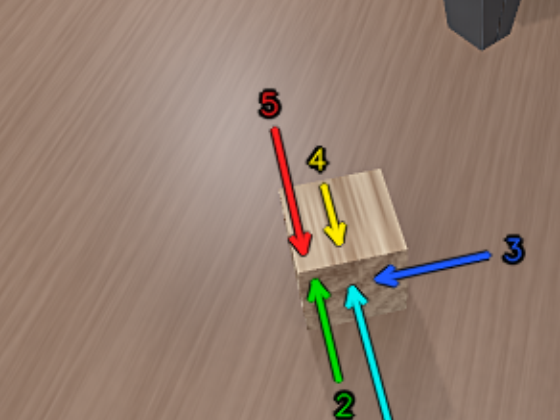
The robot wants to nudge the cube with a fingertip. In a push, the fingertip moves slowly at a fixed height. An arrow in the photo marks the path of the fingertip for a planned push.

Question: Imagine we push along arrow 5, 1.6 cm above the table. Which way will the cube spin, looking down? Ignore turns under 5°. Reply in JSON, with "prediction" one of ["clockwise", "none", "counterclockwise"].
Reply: {"prediction": "counterclockwise"}
